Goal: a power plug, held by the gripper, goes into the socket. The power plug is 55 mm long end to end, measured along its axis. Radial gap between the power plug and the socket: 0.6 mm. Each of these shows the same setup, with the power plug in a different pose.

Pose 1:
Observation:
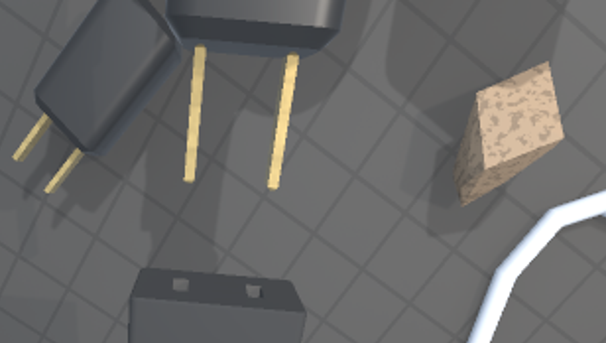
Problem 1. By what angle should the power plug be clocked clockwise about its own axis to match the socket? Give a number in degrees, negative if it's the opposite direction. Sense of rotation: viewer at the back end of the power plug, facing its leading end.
0

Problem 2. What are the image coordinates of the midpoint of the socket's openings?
(217, 288)

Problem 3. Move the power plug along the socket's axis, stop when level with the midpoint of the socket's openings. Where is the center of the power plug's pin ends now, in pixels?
(217, 288)

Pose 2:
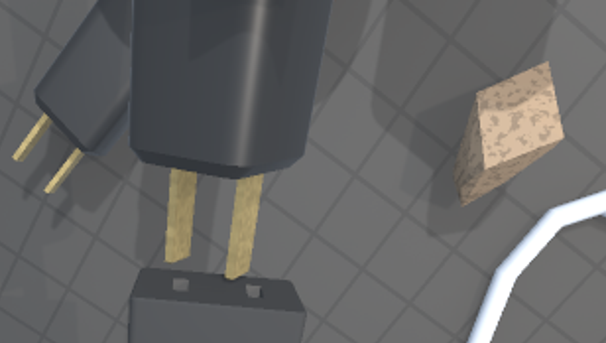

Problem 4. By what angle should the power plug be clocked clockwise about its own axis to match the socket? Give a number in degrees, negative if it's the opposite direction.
-30

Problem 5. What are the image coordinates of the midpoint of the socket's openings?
(217, 288)

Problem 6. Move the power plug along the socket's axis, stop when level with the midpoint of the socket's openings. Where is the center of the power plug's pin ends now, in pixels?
(205, 273)

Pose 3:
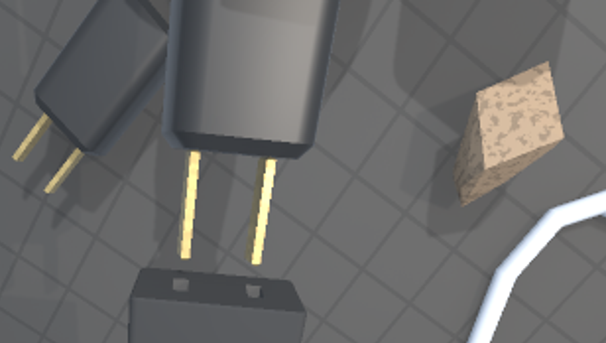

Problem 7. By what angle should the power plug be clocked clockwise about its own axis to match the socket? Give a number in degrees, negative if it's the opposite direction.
8

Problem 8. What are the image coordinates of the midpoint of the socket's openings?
(217, 288)

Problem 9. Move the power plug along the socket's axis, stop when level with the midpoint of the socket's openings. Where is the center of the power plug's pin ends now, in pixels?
(215, 275)

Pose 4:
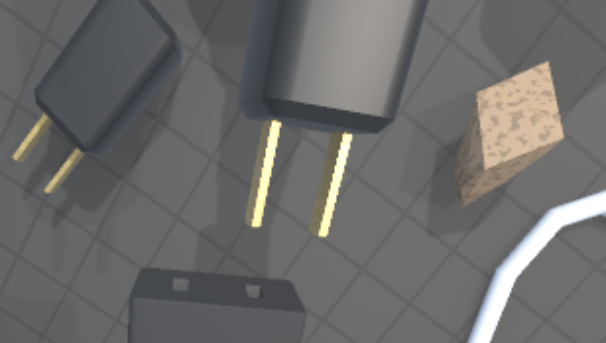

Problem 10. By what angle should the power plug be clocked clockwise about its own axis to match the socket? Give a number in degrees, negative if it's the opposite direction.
8

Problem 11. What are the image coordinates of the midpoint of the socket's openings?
(217, 288)

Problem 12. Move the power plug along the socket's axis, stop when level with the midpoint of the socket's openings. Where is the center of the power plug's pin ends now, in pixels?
(277, 271)
